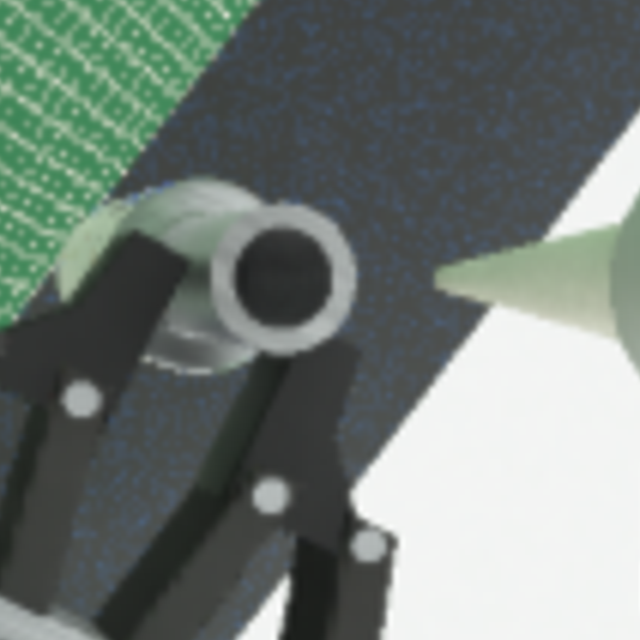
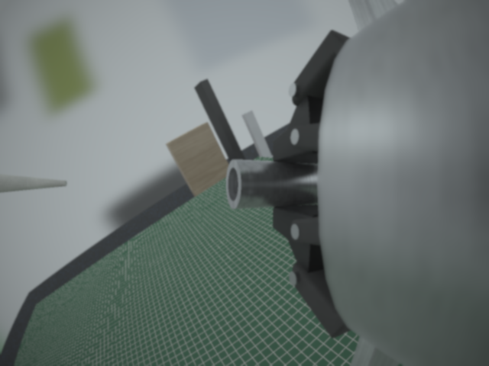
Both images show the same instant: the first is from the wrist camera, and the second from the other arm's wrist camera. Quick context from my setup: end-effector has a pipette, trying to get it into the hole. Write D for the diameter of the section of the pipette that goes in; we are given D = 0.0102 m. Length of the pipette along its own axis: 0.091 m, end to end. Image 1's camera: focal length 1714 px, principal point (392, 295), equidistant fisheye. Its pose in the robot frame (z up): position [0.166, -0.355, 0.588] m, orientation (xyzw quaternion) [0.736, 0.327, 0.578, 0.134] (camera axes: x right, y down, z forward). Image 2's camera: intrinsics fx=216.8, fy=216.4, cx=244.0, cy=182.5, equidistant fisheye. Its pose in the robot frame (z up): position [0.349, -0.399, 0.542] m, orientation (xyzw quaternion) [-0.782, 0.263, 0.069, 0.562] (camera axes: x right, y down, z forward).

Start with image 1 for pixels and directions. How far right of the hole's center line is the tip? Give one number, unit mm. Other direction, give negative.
1

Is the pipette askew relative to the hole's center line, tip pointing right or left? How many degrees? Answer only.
0 degrees

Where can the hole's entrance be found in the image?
(283, 278)

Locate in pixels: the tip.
(444, 278)

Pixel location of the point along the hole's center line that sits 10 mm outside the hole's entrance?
(301, 278)

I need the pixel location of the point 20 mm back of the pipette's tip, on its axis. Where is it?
(525, 280)

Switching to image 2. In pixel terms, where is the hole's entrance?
(232, 184)

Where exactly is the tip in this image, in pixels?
(65, 183)

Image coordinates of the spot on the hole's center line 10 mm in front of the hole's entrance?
(206, 184)

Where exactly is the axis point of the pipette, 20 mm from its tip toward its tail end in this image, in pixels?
(25, 183)

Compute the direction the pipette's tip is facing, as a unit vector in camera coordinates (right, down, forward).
[0.94, 0.00, 0.35]

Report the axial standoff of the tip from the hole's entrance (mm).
63

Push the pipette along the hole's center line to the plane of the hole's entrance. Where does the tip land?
(232, 183)

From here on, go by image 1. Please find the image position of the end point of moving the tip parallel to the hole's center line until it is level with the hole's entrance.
(287, 275)
